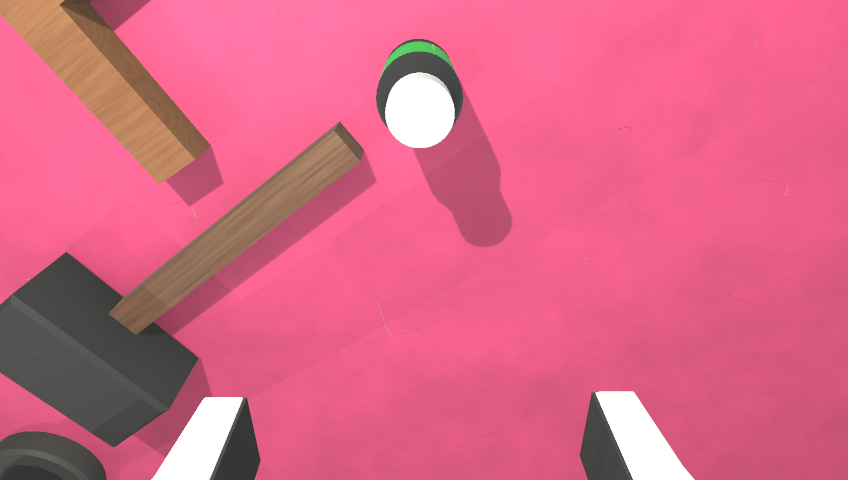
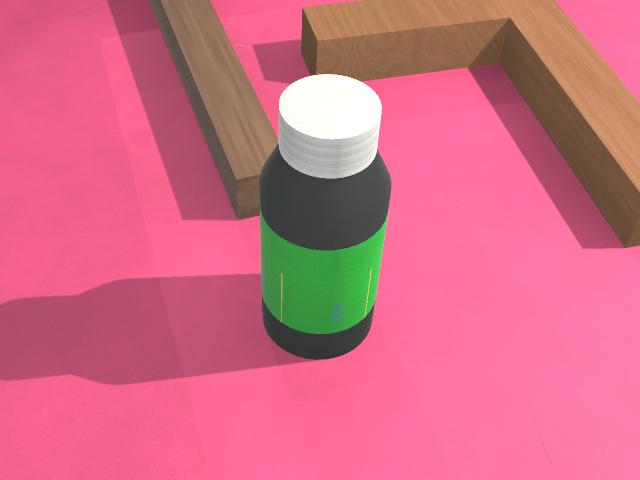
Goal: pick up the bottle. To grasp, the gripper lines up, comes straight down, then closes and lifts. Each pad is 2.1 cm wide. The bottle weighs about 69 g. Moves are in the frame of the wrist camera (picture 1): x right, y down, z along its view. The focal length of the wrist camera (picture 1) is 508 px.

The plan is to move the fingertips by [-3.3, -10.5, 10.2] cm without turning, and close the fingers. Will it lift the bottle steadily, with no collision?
No.

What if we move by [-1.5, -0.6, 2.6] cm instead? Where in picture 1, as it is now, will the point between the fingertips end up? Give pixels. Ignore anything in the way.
[368, 372]

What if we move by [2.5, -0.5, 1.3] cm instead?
[514, 390]

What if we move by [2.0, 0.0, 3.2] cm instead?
[485, 389]

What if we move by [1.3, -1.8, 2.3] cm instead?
[467, 334]
